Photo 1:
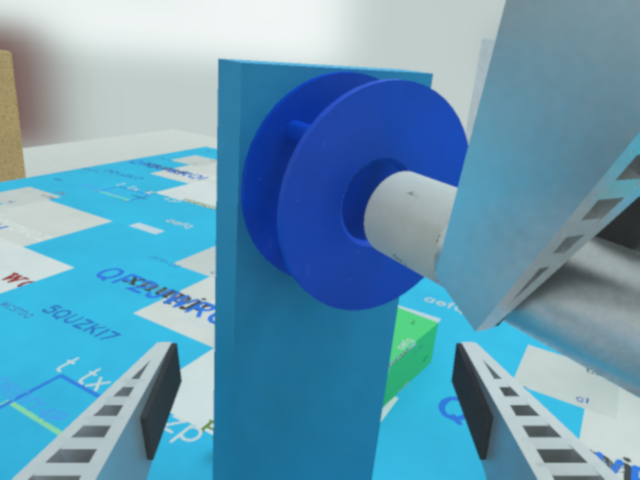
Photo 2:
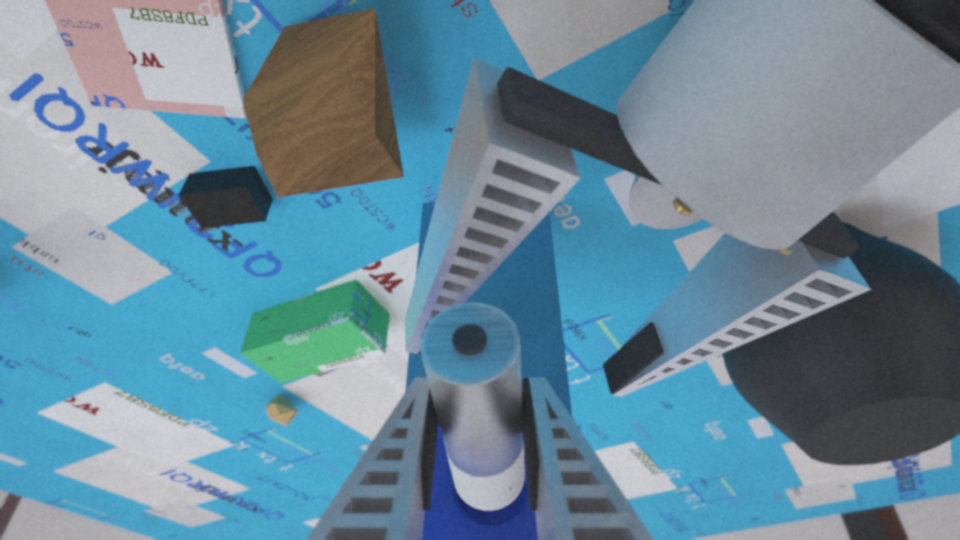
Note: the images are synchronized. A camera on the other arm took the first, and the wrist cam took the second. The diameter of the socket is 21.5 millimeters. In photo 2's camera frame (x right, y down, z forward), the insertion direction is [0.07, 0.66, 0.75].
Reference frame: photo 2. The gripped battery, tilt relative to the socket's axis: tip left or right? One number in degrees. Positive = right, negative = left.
0

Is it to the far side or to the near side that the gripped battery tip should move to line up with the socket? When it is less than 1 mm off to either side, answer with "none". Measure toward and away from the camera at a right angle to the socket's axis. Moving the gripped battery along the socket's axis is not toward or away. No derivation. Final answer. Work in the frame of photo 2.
none
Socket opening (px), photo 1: (378, 203)
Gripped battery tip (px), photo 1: (397, 212)
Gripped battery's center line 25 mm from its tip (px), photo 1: (473, 247)
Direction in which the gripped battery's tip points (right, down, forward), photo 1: [-0.53, -0.34, 0.78]
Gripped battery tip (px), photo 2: (489, 475)
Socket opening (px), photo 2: (490, 485)
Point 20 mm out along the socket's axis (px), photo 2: (486, 457)
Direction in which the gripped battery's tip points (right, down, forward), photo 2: [0.07, 0.66, 0.75]
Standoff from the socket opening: 8 mm
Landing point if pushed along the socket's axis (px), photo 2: (490, 485)
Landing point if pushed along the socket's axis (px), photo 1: (378, 203)

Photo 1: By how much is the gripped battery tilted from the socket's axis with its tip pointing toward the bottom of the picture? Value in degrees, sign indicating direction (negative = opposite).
0
